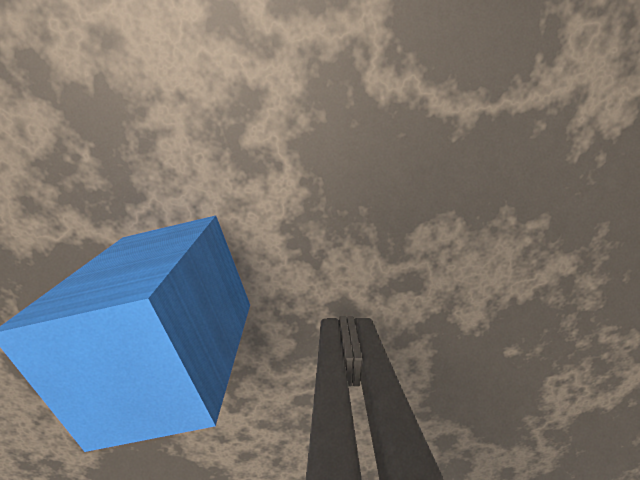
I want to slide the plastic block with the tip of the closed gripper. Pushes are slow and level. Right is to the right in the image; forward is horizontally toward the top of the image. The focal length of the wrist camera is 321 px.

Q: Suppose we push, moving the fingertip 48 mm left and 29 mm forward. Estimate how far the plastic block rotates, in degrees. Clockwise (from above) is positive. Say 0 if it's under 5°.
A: -20

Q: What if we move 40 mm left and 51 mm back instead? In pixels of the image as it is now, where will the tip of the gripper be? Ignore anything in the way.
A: [247, 427]

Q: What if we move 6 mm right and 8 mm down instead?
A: [358, 314]
